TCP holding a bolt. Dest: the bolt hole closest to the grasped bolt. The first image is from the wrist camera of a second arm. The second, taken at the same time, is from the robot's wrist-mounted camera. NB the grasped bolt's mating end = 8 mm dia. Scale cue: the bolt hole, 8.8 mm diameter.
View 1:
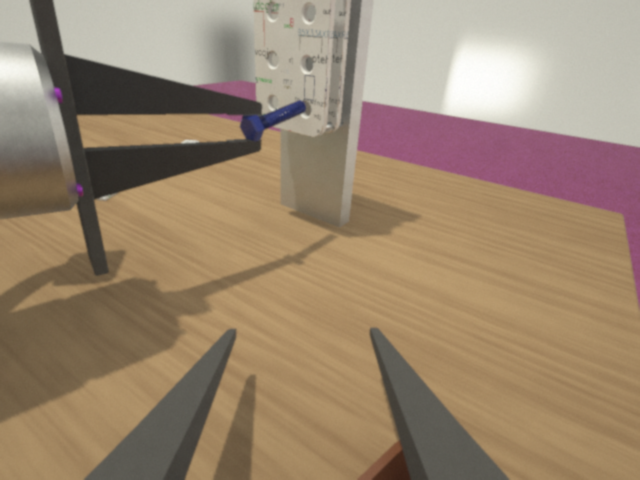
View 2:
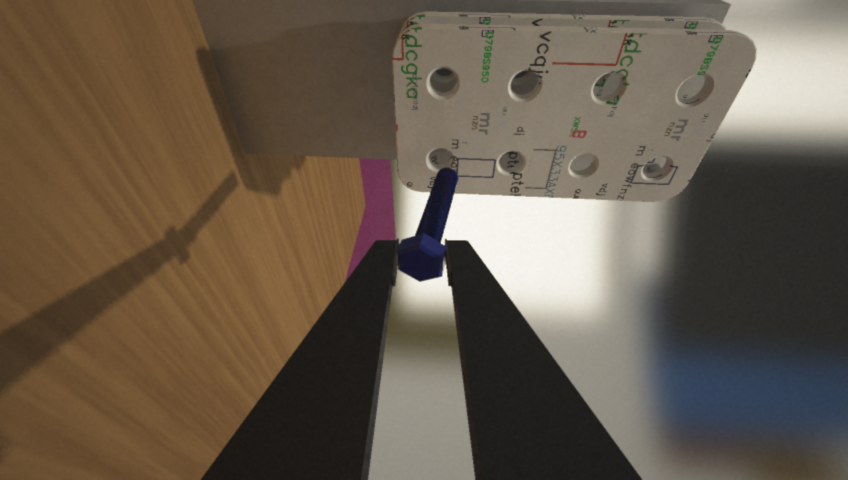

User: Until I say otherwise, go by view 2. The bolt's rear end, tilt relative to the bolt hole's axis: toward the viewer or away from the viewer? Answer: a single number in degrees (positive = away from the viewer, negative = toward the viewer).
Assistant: -0.4

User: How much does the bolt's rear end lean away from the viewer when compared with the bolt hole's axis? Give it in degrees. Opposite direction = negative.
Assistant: -0.4

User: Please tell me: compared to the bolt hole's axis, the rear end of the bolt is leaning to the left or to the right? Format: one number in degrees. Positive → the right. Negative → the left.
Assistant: -8.4

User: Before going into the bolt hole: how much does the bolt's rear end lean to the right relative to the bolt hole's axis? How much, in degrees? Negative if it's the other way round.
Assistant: -8.4

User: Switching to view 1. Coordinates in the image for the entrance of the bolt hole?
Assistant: [305, 109]

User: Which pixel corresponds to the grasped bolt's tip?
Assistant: [301, 106]

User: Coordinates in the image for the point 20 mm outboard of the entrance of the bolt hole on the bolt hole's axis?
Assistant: [284, 113]

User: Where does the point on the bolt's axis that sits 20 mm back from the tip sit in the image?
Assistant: [279, 115]

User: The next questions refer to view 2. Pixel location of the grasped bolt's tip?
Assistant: [447, 176]

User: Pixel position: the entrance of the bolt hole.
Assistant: [440, 160]

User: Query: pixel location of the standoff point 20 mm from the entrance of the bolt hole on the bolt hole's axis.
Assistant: [437, 192]

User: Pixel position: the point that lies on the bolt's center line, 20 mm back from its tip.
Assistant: [436, 210]

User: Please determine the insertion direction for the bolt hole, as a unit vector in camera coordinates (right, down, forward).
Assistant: [0.07, -0.67, 0.74]

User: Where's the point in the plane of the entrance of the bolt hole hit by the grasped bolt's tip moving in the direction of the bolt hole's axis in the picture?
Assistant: [447, 166]

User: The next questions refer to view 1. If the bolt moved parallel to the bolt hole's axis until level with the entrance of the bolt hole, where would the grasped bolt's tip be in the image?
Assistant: [308, 105]
